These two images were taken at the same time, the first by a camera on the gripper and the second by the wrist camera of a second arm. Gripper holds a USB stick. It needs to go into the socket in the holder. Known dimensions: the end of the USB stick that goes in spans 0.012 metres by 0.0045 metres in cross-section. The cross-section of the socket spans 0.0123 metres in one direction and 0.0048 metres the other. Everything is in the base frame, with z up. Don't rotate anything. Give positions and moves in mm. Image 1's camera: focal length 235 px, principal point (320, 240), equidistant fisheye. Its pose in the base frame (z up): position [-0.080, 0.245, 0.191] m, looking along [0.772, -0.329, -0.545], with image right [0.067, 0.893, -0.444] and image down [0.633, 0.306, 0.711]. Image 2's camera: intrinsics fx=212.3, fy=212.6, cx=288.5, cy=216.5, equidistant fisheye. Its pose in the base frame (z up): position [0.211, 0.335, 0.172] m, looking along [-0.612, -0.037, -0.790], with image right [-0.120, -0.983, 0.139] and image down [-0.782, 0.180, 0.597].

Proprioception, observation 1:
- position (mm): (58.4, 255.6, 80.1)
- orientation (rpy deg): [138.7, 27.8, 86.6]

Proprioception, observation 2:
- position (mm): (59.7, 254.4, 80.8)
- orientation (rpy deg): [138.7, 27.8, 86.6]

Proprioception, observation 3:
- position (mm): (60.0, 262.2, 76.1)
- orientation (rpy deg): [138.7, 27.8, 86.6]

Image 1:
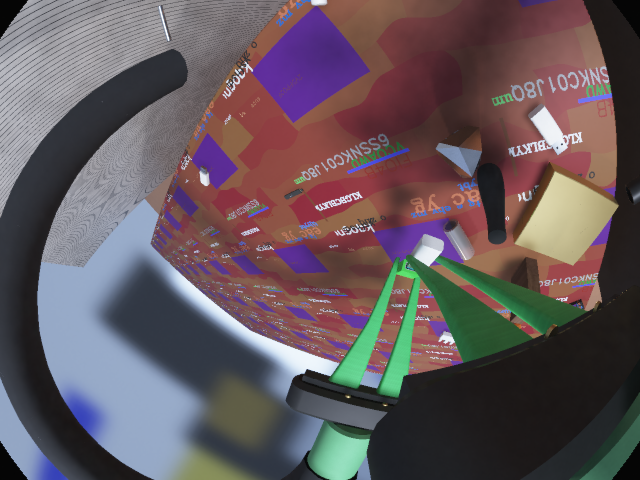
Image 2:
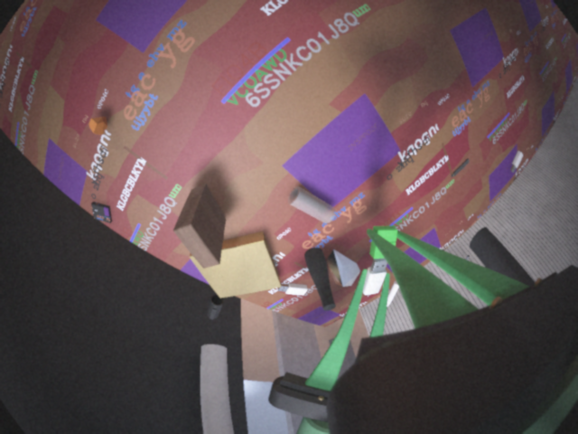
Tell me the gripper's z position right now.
76.1
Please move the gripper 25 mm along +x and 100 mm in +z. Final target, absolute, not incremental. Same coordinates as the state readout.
(85.0, 262.2, 176.1)
